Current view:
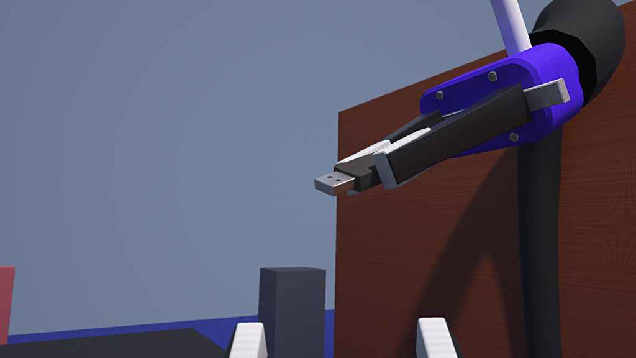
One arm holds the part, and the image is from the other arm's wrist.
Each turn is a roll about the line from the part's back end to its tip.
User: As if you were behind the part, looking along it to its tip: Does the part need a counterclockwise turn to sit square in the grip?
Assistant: No
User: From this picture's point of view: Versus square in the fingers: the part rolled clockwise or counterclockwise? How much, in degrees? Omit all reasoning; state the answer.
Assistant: 23 degrees clockwise
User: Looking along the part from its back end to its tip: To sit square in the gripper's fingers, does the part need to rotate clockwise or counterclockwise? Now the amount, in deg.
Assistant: 23 degrees clockwise
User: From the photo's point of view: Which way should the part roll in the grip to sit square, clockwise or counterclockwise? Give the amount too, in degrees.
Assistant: 23 degrees counterclockwise
